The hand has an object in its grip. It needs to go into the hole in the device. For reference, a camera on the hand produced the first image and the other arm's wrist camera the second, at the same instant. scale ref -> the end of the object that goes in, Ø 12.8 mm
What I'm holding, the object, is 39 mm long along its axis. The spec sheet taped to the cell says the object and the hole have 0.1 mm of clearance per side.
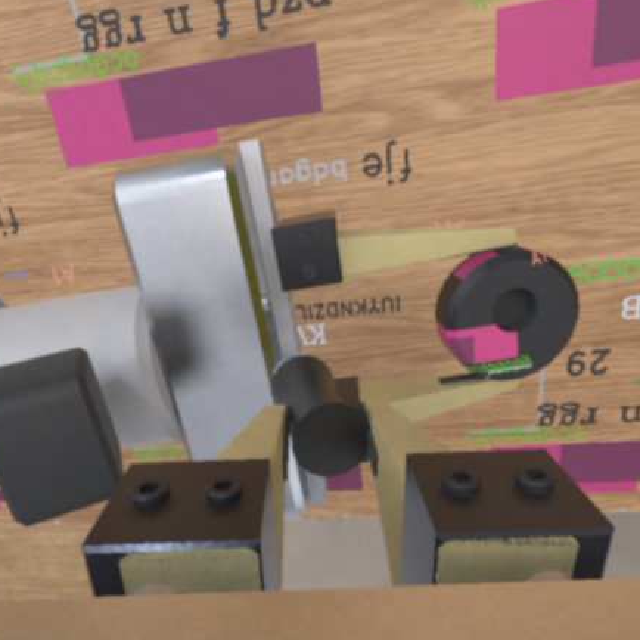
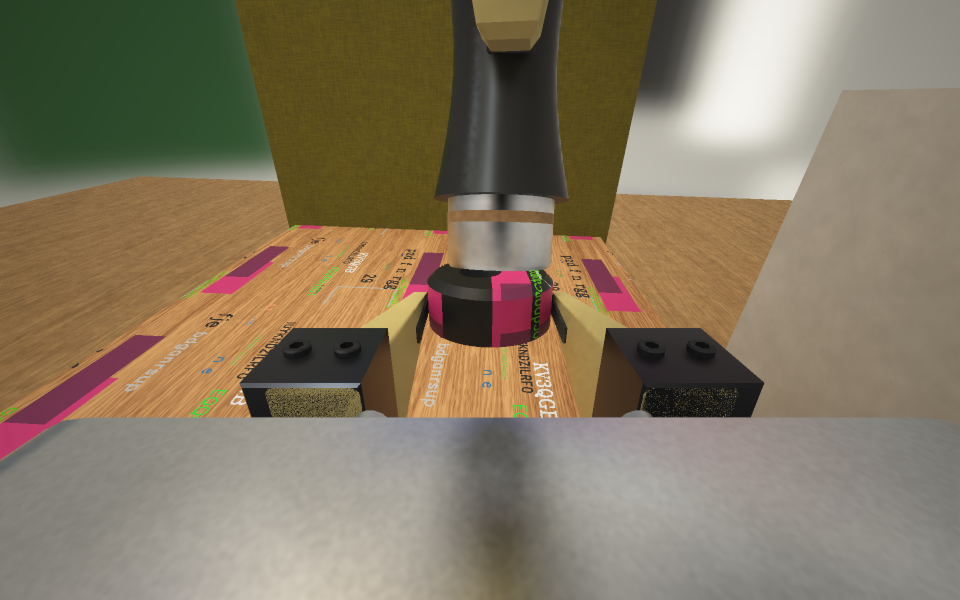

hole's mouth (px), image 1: (514, 310)
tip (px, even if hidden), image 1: (297, 376)
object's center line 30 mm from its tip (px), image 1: (322, 422)
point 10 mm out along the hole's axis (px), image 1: (528, 318)
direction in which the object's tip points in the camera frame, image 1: [-0.20, -0.38, 0.90]
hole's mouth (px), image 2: (480, 271)
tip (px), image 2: (498, 266)
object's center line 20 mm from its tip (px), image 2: (504, 92)
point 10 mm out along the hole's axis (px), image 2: (480, 239)
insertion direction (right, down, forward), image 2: [0.00, 0.94, 0.35]
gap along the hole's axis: 18.8 mm
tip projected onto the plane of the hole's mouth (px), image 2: (496, 393)
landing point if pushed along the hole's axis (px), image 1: (297, 354)

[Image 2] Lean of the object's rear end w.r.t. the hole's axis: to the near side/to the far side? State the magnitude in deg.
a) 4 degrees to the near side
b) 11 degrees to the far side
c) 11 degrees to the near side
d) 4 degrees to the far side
b

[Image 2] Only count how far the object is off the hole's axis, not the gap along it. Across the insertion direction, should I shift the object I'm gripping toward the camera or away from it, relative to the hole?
I should shift it away from the camera.

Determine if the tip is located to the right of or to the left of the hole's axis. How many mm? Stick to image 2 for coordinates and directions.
right, 3.3 mm

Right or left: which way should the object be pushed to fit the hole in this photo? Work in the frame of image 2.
It should be pushed to the left.

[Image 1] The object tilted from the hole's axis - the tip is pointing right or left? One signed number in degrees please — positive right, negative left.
-11

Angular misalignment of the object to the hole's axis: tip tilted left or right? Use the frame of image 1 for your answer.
left
